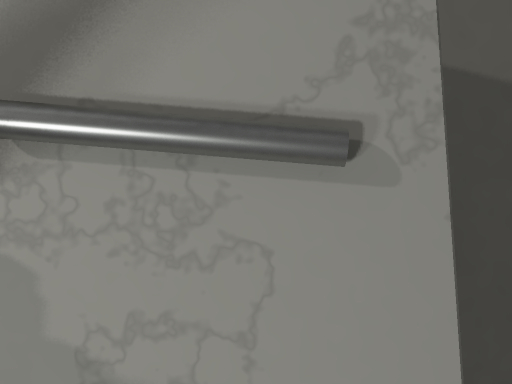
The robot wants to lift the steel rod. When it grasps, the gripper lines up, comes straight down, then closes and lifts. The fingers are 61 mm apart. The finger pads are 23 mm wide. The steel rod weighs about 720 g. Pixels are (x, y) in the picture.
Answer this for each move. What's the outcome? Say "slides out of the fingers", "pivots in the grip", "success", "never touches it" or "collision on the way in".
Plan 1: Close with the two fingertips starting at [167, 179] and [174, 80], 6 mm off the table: success
